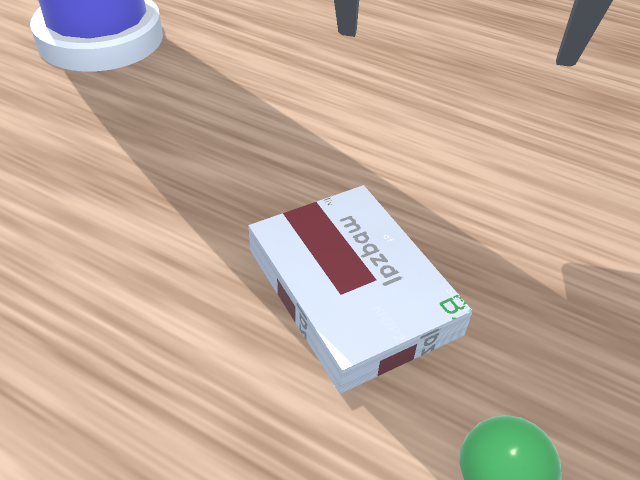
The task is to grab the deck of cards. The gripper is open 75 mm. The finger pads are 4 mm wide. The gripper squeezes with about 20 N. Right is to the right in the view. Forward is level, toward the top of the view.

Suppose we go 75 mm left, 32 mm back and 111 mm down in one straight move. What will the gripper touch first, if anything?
The deck of cards
